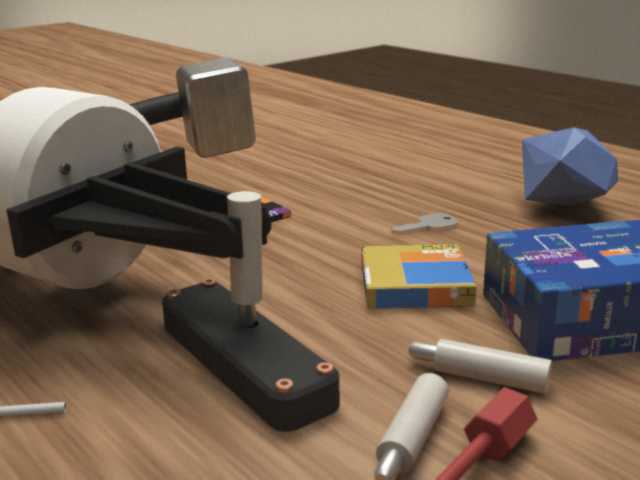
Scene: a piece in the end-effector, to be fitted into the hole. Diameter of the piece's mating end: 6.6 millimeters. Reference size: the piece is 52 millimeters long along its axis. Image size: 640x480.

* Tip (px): (247, 324)
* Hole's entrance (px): (250, 323)
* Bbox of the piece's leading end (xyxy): [241, 321, 253, 326]
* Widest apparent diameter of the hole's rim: 17 px
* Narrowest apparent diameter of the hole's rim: 9 px
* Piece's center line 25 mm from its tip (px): (246, 264)
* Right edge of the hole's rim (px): (259, 323)
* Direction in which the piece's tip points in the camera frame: [-0.01, 0.93, 0.35]
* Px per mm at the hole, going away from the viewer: 1.3
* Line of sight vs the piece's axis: 63°
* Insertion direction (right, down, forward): [0.02, 0.92, 0.40]
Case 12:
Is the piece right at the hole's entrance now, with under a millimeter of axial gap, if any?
Yes
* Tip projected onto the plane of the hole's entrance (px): (247, 324)
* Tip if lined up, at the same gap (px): (250, 323)
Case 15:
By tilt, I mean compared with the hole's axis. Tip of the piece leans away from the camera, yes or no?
No
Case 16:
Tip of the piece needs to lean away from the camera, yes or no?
Yes
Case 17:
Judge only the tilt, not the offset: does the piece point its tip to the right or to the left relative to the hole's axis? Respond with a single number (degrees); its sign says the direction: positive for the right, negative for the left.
-2
